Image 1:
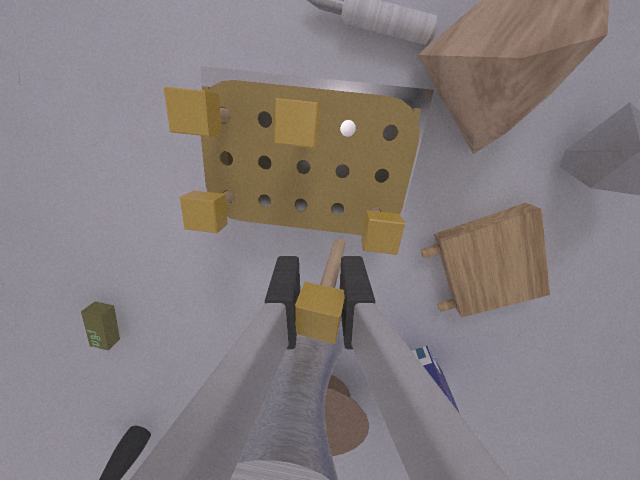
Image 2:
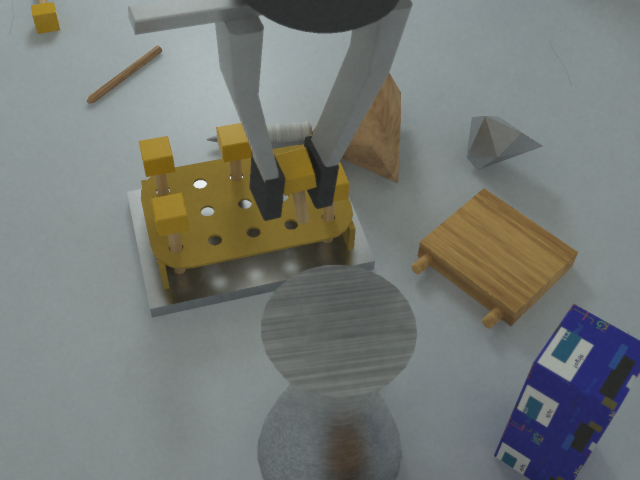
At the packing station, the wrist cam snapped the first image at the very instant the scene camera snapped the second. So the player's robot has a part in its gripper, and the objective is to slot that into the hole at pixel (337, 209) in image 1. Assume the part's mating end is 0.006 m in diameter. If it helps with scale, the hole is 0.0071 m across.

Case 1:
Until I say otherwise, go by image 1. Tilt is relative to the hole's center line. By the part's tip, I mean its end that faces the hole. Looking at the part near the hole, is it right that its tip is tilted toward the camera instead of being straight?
Yes
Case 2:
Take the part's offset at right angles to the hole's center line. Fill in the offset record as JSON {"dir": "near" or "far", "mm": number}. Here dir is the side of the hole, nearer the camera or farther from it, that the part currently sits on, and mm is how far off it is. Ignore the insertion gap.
{"dir": "far", "mm": 11.8}
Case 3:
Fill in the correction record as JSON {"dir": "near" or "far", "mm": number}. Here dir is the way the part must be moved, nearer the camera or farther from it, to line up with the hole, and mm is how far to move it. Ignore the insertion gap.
{"dir": "near", "mm": 11.8}
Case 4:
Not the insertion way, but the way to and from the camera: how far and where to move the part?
11.8 mm closer to the camera
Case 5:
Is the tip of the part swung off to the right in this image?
Yes.
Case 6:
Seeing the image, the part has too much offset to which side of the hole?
The right
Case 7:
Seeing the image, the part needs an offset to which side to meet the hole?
The left
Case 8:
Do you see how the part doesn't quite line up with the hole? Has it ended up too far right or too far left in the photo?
It's ended up too far right.
